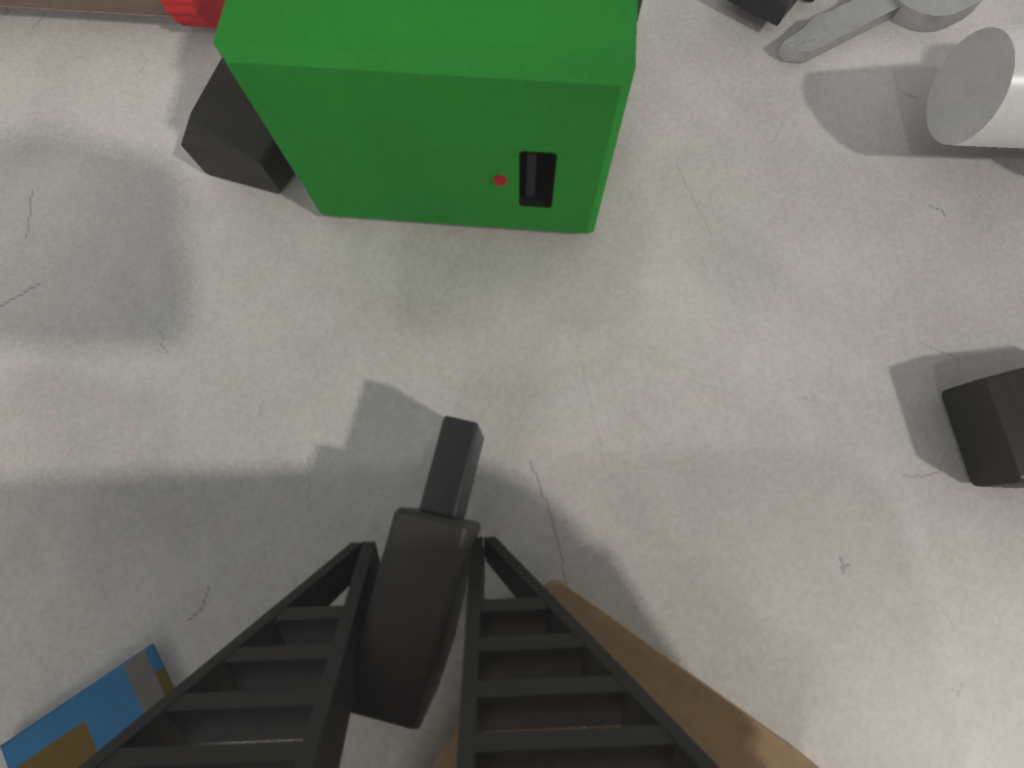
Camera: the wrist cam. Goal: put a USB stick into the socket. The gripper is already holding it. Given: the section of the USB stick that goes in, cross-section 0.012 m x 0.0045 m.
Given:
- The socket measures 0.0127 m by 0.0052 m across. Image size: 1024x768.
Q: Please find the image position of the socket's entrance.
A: (536, 181)
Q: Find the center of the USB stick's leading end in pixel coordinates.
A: (466, 426)
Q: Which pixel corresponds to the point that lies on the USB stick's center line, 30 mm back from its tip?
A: (405, 663)
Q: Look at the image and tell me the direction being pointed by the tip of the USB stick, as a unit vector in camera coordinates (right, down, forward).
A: [0.23, -0.95, 0.23]
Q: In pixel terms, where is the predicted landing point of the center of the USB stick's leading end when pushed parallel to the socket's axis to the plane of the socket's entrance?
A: (492, 191)
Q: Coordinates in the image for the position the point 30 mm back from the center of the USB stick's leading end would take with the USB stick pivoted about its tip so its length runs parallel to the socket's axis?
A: (438, 670)
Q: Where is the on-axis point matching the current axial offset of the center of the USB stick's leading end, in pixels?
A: (515, 426)
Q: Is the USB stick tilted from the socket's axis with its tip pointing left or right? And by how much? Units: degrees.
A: right, 8 deg
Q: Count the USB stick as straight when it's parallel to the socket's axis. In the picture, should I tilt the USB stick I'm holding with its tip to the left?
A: Yes
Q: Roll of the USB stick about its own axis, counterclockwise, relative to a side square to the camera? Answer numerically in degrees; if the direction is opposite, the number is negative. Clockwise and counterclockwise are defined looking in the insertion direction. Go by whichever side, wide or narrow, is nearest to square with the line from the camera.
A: 8
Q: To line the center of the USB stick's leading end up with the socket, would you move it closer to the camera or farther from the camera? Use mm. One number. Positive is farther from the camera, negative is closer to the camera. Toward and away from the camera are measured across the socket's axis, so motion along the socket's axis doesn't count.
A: -3.5
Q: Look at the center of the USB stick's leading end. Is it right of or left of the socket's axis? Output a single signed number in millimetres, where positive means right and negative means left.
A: -6.5
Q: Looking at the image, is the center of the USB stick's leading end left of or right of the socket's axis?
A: left
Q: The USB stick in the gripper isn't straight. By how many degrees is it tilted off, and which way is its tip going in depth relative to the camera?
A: 2°, tip toward the camera
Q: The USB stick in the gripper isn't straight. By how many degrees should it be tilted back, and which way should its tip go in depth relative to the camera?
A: 2°, tip away from the camera
